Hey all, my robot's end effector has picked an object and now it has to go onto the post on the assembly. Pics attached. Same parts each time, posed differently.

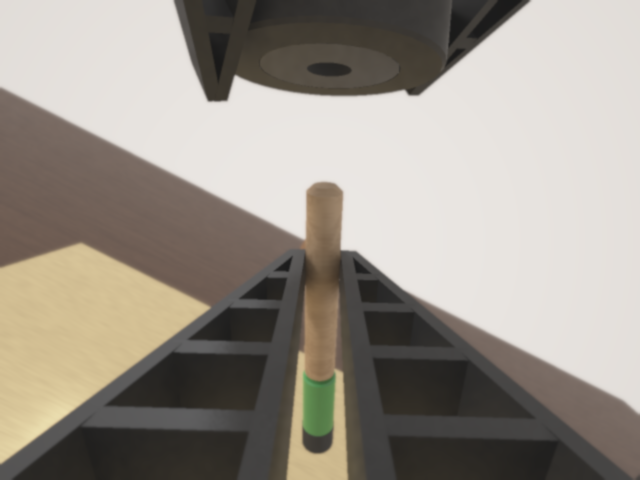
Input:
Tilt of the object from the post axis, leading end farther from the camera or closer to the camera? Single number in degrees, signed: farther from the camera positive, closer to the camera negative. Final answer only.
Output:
-17
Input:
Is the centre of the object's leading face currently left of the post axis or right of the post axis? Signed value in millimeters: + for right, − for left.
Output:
0.2
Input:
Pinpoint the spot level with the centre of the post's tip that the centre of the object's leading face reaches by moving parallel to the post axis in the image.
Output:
[325, 179]
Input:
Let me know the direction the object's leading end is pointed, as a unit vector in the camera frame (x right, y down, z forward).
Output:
[-0.05, 0.99, 0.13]
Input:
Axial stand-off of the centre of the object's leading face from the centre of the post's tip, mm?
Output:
27.5 mm

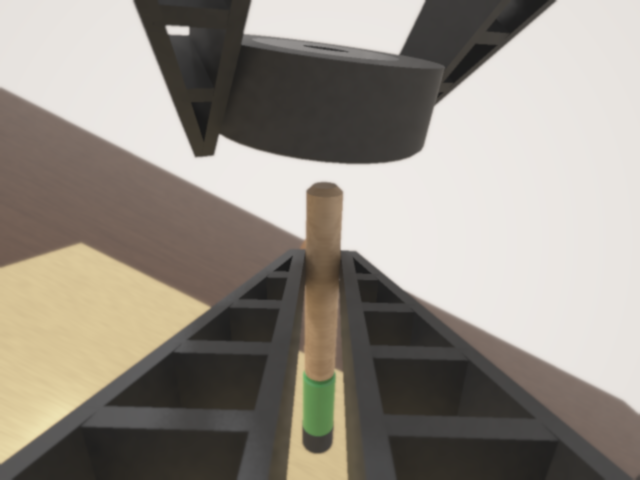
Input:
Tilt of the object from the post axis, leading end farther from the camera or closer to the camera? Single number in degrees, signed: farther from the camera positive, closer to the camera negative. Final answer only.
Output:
5
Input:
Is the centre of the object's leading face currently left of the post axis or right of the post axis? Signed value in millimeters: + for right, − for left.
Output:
-2.5
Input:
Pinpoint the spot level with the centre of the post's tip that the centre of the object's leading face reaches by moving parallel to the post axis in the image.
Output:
[315, 180]
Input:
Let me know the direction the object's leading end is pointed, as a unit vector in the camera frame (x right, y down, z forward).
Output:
[-0.12, 0.86, 0.49]
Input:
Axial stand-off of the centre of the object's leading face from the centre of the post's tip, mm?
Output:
13.7 mm

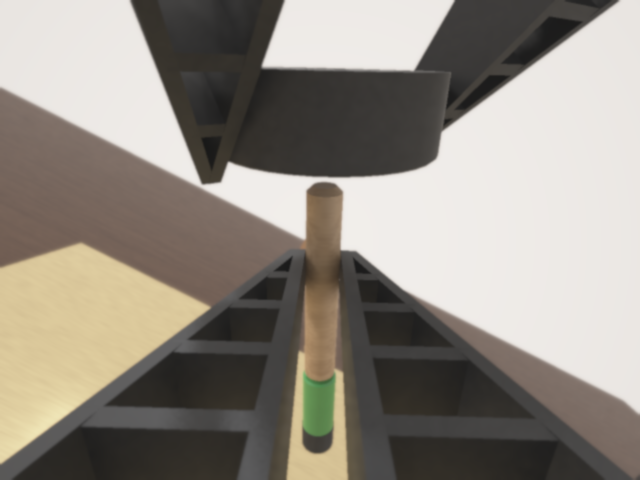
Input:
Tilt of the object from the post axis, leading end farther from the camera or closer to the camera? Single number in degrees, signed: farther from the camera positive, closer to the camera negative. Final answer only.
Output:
0
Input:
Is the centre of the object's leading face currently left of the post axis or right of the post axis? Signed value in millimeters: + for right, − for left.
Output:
0.0
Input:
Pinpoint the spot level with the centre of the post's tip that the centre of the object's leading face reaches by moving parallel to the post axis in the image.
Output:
[325, 185]
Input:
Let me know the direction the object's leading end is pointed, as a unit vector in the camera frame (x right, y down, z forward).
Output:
[-0.02, 0.91, 0.42]
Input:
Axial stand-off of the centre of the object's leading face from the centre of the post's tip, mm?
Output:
9.3 mm
